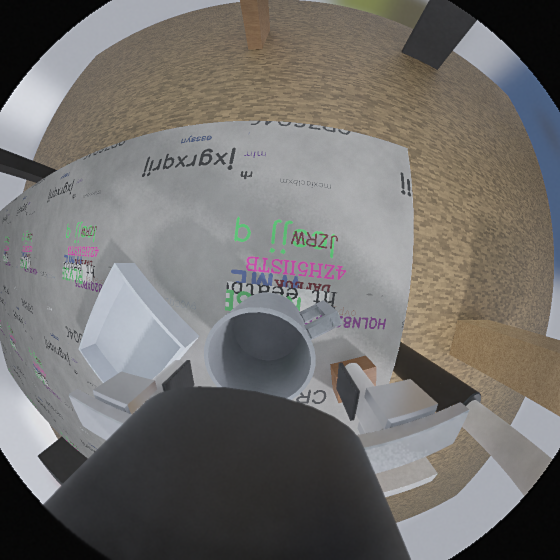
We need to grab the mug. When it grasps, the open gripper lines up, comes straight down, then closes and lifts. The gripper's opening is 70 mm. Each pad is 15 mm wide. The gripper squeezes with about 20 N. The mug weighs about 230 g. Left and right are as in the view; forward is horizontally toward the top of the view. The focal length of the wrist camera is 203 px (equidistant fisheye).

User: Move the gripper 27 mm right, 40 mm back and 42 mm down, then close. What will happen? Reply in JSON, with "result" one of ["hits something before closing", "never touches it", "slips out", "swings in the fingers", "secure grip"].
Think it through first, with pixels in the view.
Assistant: Open fingertips: [259, 394] and [353, 390]
Their height above the table: 100 mm
Way in: clear.
Between the pads: nothing. They close 11 mm short of it.
Answer: {"result": "never touches it"}
